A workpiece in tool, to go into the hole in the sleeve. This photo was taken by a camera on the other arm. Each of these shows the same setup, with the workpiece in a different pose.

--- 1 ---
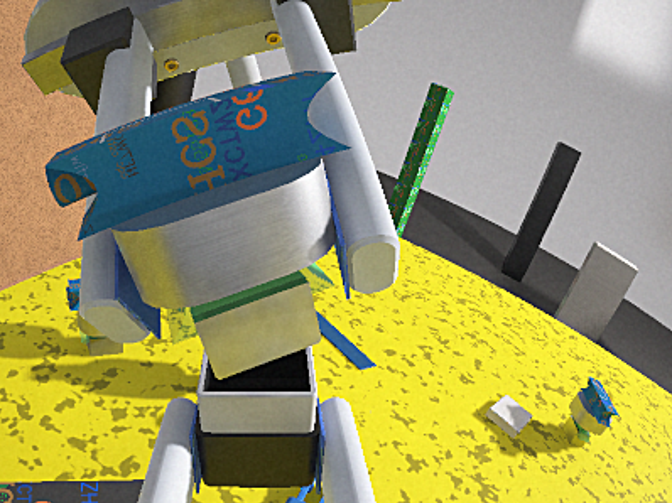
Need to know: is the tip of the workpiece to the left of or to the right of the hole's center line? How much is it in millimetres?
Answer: right, 1 mm

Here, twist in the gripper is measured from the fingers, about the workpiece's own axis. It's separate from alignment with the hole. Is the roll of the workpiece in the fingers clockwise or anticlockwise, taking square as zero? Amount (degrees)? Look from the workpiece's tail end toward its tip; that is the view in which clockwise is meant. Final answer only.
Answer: anticlockwise, 15°
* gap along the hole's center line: 14 mm

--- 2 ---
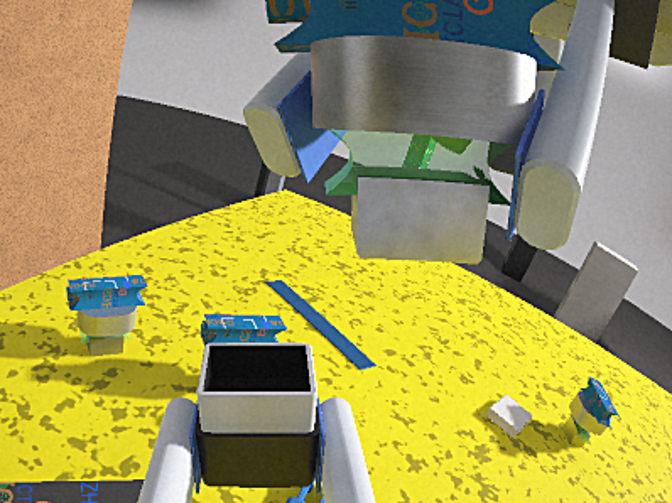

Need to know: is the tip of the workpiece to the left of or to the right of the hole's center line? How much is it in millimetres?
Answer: right, 29 mm

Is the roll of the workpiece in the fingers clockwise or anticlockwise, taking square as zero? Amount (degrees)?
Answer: anticlockwise, 31°
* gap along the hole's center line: 36 mm

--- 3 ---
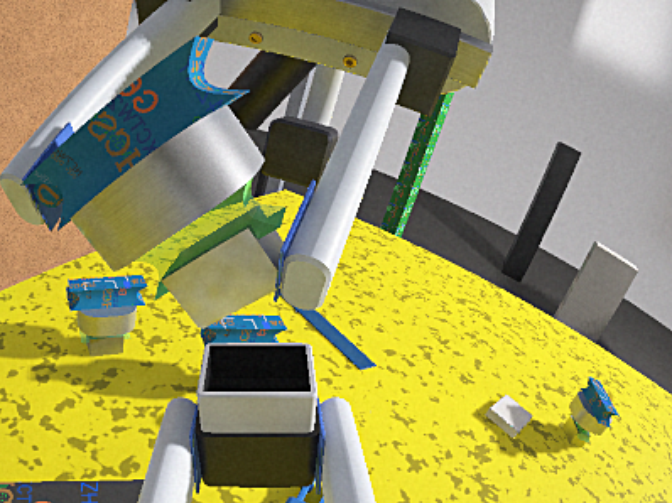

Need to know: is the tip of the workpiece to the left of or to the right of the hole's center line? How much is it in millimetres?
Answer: left, 2 mm

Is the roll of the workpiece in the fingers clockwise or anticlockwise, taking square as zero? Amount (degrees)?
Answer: anticlockwise, 13°
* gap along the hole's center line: 20 mm

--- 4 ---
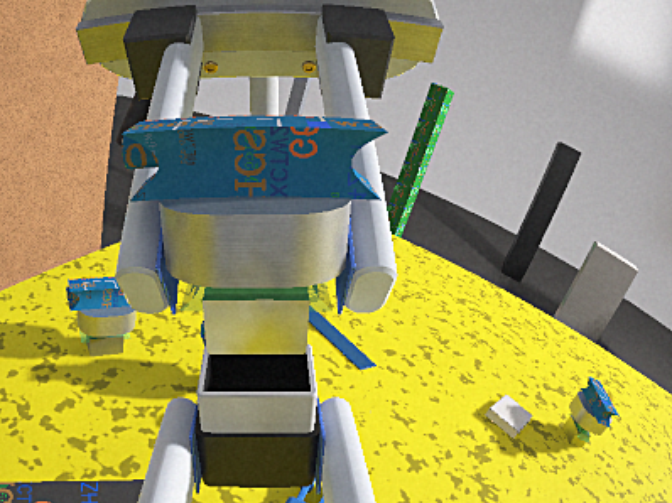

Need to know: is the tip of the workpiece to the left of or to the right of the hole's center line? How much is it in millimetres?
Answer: 0 mm

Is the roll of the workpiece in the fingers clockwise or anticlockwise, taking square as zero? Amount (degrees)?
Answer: 0°
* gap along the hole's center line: 9 mm

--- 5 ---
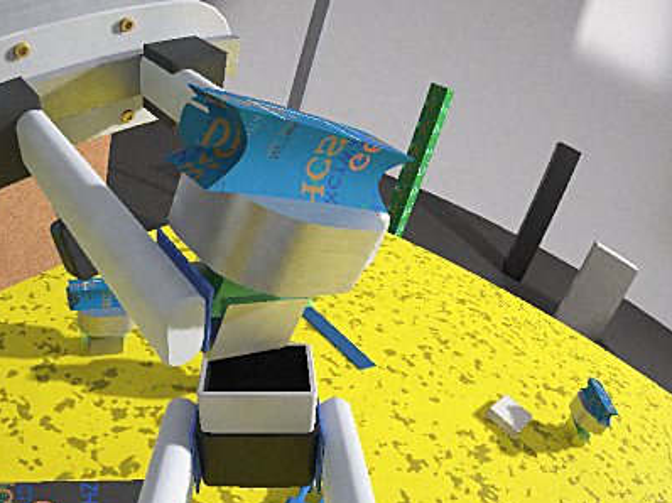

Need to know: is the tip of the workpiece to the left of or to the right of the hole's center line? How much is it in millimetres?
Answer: left, 6 mm

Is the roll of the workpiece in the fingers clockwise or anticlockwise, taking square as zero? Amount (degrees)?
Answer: clockwise, 4°
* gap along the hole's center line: 12 mm

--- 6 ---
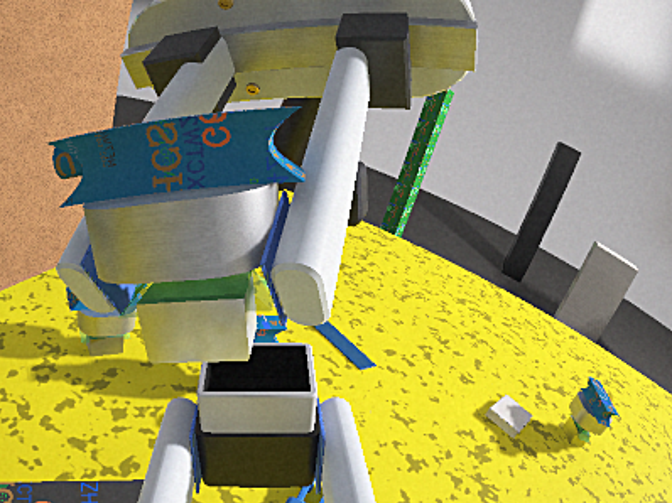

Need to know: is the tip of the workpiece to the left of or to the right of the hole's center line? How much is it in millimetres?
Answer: left, 11 mm

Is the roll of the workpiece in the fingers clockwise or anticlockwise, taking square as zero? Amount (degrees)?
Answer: anticlockwise, 13°
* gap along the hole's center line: 10 mm

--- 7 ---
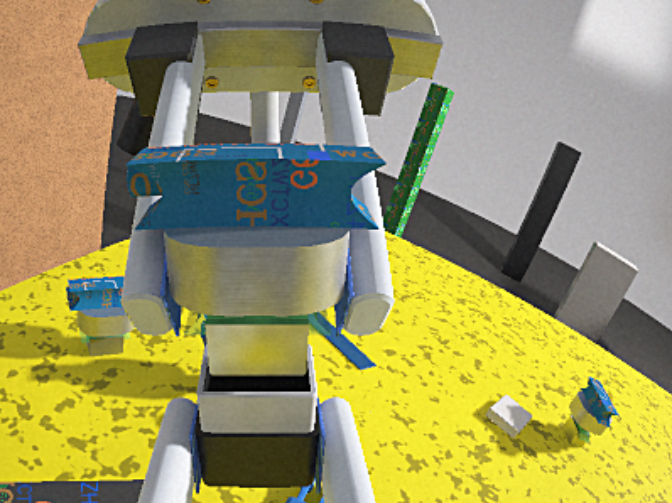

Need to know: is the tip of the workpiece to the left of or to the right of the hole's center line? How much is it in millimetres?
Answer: 0 mm

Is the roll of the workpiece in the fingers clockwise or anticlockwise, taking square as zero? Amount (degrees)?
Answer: 0°
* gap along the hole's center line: 3 mm

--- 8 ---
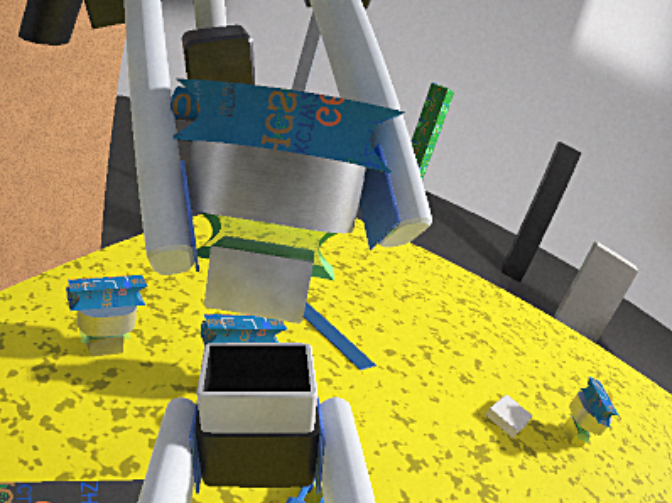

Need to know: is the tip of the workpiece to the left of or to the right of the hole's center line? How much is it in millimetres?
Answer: 0 mm

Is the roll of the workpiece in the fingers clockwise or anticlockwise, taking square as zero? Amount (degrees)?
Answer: clockwise, 17°
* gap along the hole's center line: 14 mm
